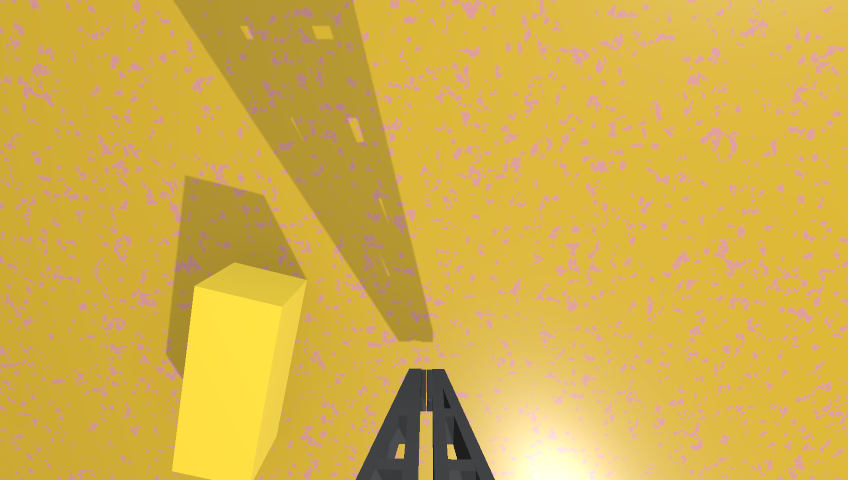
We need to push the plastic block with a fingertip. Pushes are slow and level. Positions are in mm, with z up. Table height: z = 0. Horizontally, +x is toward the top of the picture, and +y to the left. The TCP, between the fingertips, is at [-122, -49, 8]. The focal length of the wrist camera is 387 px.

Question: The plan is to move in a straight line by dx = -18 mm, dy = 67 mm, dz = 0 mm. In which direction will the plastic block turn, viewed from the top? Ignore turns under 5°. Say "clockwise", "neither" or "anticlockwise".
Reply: clockwise
